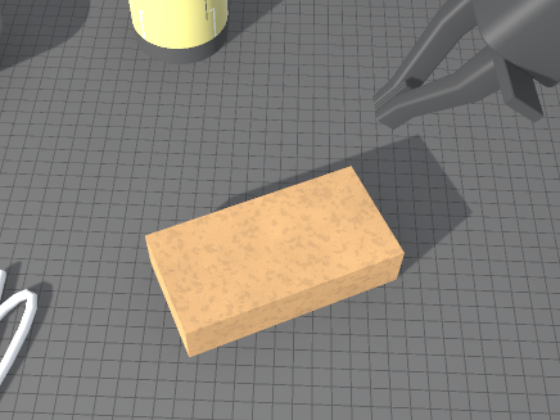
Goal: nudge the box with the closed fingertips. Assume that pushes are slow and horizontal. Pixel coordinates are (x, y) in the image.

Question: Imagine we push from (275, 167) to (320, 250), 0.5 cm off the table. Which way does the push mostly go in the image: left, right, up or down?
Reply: down

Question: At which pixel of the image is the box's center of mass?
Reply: (273, 257)

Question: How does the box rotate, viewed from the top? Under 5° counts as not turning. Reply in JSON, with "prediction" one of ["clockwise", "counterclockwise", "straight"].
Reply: {"prediction": "clockwise"}
